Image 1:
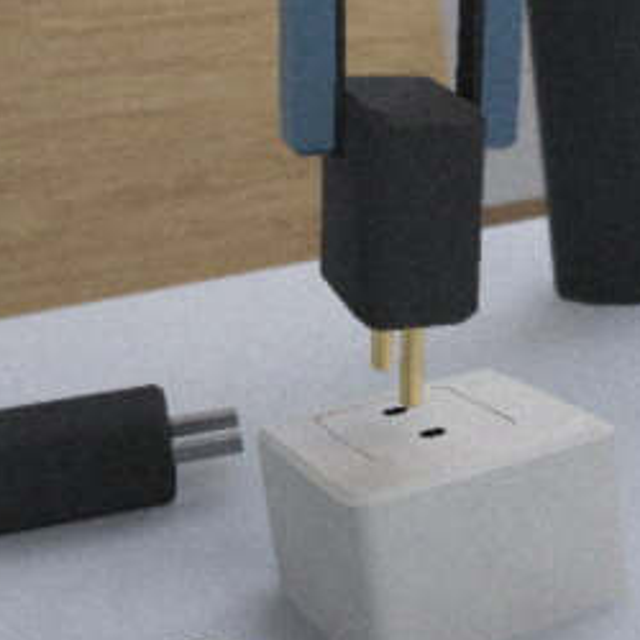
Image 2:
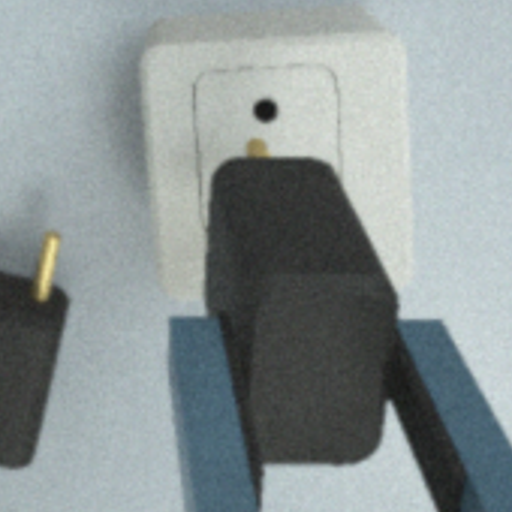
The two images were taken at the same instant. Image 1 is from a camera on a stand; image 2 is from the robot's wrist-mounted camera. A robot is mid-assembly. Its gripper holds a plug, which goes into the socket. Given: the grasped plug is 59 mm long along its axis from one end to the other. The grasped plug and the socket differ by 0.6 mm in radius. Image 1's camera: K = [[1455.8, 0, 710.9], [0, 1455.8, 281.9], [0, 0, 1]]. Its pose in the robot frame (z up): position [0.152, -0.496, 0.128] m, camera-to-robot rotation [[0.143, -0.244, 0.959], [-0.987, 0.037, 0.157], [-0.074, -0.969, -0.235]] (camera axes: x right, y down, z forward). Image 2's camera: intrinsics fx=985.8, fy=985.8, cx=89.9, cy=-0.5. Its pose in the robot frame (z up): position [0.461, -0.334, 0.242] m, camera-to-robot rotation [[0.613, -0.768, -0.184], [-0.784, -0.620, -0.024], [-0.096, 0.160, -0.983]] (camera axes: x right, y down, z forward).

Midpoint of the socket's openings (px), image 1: x=413, y=421
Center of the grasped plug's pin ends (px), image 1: x=395, y=385
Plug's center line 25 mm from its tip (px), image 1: x=398, y=265
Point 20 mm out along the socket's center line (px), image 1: x=401, y=327
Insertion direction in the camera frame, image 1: [0.07, 0.97, 0.24]
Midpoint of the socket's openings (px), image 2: x=268, y=153
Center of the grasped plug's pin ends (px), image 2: x=252, y=188
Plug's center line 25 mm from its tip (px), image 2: x=274, y=255
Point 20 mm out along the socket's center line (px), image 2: x=276, y=185
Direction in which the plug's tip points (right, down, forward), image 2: [0.00, -0.31, 0.95]
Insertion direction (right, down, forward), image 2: [0.10, -0.16, 0.98]
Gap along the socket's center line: 9.7 mm
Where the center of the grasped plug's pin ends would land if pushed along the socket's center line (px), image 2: x=249, y=172
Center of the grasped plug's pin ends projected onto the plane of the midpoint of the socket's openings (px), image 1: x=401, y=431
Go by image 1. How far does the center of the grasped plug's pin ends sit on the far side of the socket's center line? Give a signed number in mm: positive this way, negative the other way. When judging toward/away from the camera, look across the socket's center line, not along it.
-5.3
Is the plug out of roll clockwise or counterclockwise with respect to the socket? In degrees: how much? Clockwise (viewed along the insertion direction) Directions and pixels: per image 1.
6° clockwise
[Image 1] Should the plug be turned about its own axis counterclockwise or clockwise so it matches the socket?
Counterclockwise
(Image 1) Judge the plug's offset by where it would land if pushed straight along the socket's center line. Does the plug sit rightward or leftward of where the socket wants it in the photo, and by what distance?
Leftward, 2.5 mm
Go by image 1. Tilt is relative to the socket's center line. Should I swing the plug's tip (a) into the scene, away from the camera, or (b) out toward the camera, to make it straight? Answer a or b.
b
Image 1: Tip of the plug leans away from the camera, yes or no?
Yes
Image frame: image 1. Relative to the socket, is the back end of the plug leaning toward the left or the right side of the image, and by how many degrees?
Toward the right side, 8 degrees
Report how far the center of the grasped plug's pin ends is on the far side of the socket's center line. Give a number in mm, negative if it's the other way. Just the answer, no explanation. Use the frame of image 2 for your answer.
+3.3
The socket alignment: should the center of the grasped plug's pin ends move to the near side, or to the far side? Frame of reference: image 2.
Near side
